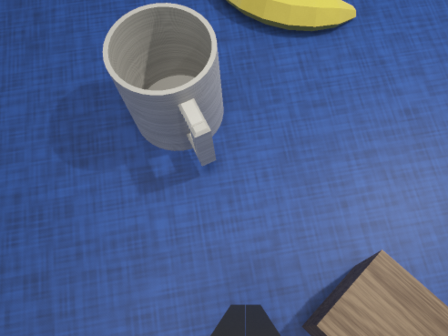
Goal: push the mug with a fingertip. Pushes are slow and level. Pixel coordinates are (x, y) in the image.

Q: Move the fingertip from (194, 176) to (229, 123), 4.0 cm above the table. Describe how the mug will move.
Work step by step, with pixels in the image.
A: In the image, it goes mostly up.
The center of mass is at (175, 93). Projected to the push's height, it's at (174, 89).
The push's line passes right of the center of mass.
Pushing up, right of the center of mass, turns it counterclockwise.
Answer: It slides, and turns counterclockwise by about 25° (seen from above).
